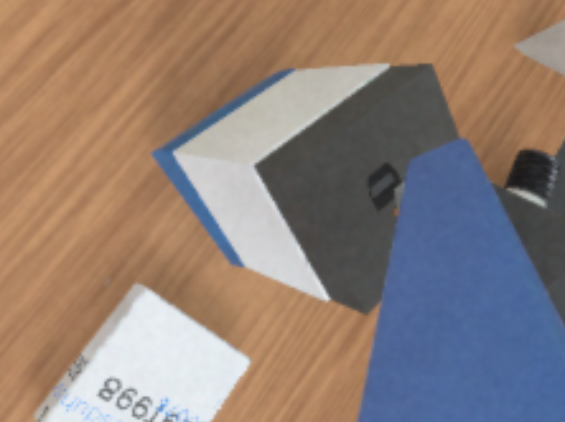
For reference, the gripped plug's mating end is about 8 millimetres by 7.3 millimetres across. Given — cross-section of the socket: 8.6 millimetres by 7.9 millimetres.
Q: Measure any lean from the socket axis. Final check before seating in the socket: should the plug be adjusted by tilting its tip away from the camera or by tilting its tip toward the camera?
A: It should be adjusted by tilting its tip 12.6° toward the camera.

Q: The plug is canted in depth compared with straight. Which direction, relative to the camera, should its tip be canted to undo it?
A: Toward the camera

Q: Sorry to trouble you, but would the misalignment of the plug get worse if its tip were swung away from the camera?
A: Yes

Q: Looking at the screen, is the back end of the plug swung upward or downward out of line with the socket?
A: downward

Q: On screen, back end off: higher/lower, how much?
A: Lower, 11.4°

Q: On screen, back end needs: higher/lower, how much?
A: Higher, 11.4°

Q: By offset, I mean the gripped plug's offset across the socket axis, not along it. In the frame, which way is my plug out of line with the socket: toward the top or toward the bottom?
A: bottom

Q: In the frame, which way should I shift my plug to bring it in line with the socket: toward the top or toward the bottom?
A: top

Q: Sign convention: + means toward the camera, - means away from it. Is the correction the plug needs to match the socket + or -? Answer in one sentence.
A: The correction is -.

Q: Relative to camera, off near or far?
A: Near

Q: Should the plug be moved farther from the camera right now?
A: Yes
